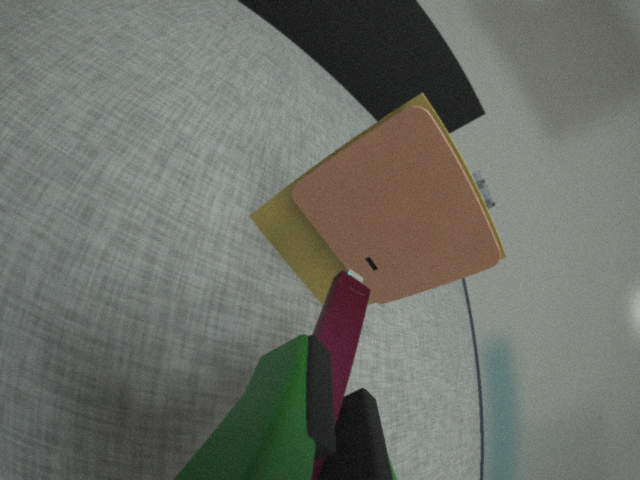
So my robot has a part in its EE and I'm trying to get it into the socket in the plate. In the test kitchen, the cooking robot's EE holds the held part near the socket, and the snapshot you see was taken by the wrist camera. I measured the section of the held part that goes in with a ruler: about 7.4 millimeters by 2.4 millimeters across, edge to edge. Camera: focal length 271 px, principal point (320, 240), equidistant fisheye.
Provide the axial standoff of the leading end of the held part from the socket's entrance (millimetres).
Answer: 14.1

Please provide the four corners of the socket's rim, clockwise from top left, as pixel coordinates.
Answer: (364, 258), (369, 256), (378, 269), (373, 270)

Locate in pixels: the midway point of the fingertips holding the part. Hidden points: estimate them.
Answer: (319, 385)

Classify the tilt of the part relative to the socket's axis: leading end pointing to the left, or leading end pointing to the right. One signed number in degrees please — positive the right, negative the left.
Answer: -6

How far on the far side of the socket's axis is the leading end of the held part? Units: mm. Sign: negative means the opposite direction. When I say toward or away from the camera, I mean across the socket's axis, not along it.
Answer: -2.8

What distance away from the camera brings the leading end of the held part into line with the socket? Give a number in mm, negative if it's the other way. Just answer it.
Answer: +2.8

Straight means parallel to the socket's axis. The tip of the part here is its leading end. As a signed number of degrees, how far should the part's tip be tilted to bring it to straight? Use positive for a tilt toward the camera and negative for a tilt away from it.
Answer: -3°

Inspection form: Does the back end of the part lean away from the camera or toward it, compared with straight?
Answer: The back end leans 3° away from the camera.

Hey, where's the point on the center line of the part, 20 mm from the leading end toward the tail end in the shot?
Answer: (343, 312)

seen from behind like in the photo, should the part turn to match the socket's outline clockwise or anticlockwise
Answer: clockwise

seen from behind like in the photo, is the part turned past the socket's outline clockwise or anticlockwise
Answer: anticlockwise

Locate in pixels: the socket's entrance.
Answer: (371, 263)

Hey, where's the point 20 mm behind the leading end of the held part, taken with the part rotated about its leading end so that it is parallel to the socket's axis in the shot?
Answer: (338, 308)

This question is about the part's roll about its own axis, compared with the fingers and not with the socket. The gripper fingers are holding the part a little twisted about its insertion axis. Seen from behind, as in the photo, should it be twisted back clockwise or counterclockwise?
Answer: Clockwise

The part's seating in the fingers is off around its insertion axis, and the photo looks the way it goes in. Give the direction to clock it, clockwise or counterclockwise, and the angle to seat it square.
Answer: clockwise, 17°

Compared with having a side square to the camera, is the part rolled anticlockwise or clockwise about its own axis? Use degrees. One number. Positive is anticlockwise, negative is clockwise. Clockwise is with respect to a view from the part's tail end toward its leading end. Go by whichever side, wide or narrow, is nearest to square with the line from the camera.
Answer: -26

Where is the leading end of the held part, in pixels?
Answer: (354, 274)

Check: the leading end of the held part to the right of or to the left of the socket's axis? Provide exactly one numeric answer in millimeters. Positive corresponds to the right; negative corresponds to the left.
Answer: -4.9

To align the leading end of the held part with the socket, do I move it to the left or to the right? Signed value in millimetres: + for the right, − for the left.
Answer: +4.9
